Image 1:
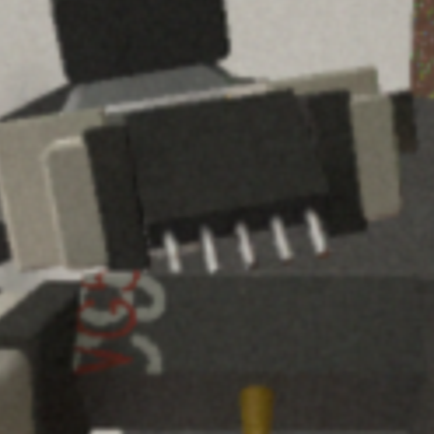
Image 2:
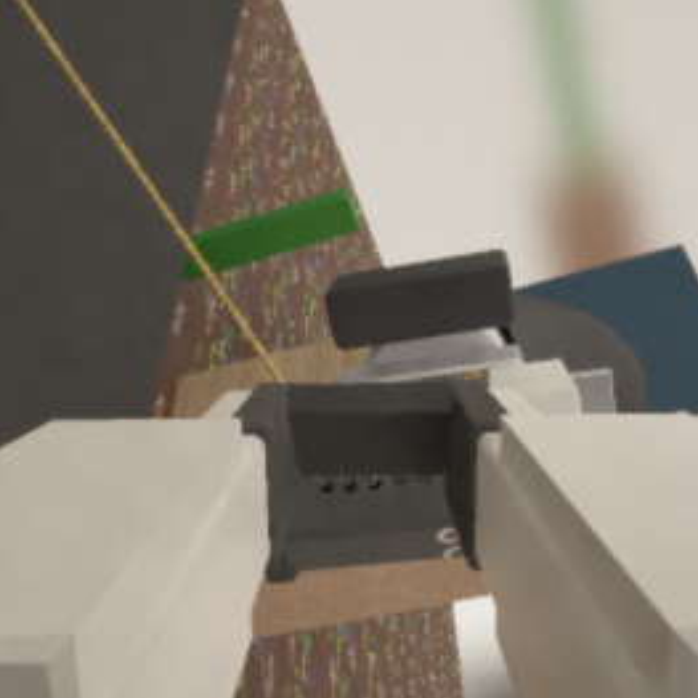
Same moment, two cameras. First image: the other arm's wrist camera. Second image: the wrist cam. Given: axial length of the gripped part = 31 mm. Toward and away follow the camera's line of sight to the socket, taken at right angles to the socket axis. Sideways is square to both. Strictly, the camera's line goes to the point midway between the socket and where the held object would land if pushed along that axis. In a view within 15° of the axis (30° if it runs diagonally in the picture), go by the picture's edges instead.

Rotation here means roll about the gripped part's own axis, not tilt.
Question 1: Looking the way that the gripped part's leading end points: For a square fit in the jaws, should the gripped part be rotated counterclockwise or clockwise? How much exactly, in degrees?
0°
